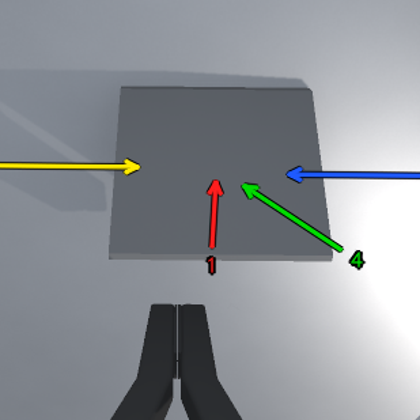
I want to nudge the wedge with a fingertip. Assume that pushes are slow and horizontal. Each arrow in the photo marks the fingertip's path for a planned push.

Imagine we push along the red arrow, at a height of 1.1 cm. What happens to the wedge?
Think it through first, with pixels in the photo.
The push goes from [212, 246] to [215, 182].
In the photo, it goes mostly up.
The center of mass is at [215, 172]. Projected to the push's height, it's at [214, 168].
The push's line passes through the center of mass.
Pushing up, through the center of mass, slides it with almost no turn.
Answer: It slides along with almost no turn.
